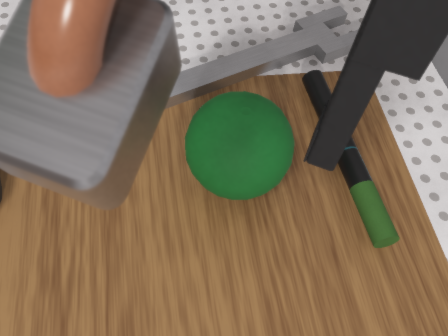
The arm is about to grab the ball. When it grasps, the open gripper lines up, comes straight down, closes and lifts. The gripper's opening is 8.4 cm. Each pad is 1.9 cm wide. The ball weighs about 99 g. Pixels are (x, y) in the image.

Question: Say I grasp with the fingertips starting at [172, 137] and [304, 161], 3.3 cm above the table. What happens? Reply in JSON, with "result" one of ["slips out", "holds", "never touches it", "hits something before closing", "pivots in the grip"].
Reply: {"result": "holds"}
